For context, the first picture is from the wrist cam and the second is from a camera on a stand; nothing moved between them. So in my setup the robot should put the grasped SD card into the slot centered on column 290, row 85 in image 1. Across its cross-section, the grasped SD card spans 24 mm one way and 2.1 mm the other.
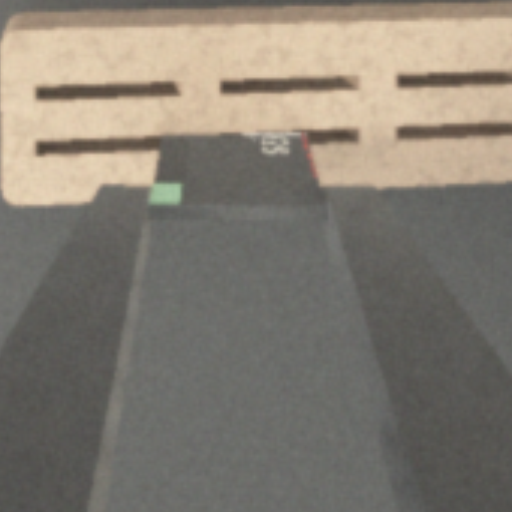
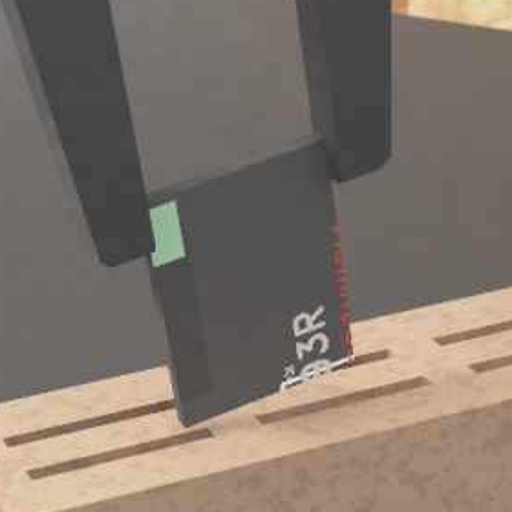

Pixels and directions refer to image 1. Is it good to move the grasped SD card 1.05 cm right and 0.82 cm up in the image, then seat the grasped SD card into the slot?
Not yet. Tilt the grasped SD card's tail end 9° right and 2° up in the image, pivoting on its leading end. Then make that move, and push it straight in.

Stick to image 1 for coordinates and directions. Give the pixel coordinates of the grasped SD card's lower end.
[233, 139]

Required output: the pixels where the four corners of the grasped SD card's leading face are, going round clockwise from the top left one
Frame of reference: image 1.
[162, 132], [305, 133], [305, 145], [162, 145]

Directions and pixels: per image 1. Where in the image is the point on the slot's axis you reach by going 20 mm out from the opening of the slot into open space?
[321, 113]

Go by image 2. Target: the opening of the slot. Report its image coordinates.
[312, 371]

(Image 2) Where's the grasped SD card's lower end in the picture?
[267, 392]

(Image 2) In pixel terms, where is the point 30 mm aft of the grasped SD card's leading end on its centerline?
[233, 182]

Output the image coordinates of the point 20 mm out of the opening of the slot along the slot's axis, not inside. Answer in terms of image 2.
[312, 231]

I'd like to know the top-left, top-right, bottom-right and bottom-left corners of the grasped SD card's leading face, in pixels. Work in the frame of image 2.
[178, 421], [346, 356], [354, 363], [185, 429]

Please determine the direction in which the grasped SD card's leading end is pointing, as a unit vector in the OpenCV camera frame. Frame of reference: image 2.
[0.19, 0.79, 0.58]

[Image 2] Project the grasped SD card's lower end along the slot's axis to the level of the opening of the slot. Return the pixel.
[267, 414]

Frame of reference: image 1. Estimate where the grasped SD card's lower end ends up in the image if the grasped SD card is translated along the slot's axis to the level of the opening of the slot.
[230, 134]

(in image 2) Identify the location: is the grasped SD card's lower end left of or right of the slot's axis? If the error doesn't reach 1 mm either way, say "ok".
Left

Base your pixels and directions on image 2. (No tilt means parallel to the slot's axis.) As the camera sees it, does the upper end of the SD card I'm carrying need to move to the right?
Yes
